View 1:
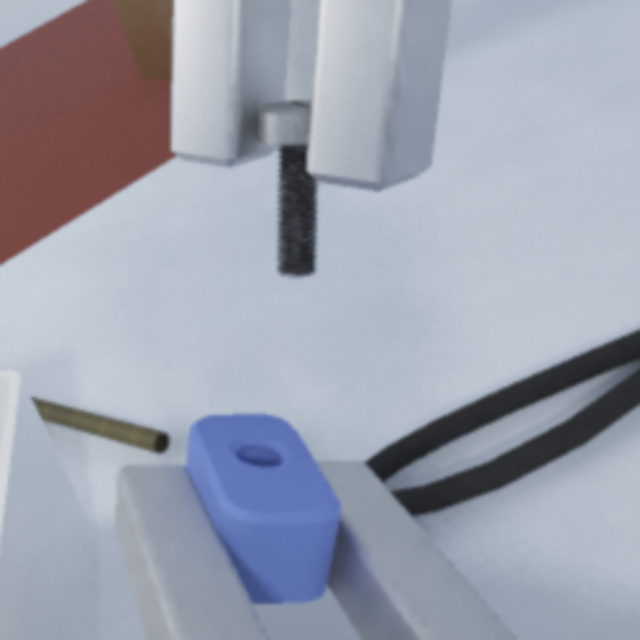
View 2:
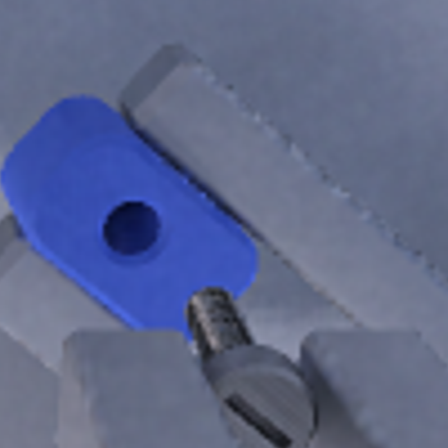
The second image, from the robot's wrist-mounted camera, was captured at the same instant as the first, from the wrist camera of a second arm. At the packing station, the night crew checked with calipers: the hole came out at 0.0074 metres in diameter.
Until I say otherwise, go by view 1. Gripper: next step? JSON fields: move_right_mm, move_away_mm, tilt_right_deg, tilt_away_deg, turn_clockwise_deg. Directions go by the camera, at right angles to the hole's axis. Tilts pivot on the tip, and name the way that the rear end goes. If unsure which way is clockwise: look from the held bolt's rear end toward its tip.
{"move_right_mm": -1.8, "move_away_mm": -3.0, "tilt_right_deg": 6, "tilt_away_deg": -4, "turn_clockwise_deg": 0}
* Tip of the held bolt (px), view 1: [296, 272]
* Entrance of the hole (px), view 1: [259, 450]
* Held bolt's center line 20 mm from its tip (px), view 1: [298, 138]
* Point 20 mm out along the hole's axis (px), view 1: [274, 339]
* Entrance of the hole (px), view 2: [134, 231]
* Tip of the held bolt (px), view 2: [211, 310]
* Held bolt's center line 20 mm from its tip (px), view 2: [248, 397]
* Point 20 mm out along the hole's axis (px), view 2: [181, 300]
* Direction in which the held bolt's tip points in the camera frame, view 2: [0.04, -0.30, 0.95]
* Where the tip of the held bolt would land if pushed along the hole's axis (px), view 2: [136, 206]
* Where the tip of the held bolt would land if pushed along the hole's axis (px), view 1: [272, 443]
